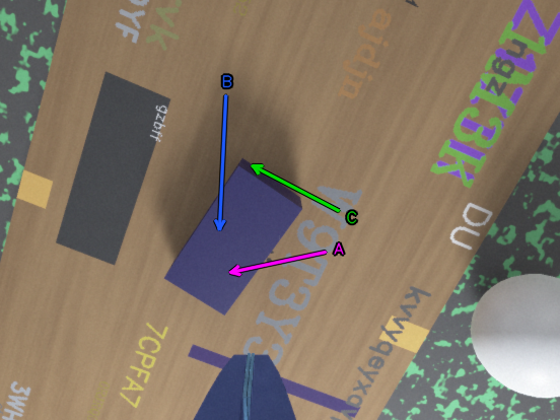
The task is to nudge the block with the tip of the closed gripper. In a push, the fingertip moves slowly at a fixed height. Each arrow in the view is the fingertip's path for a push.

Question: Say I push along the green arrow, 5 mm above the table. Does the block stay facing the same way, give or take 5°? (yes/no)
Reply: no
